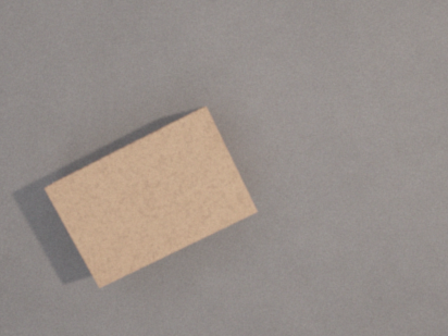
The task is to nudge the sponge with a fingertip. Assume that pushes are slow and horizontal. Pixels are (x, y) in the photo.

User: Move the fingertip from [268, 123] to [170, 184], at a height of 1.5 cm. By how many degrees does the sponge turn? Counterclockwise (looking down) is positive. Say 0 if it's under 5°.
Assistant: 0
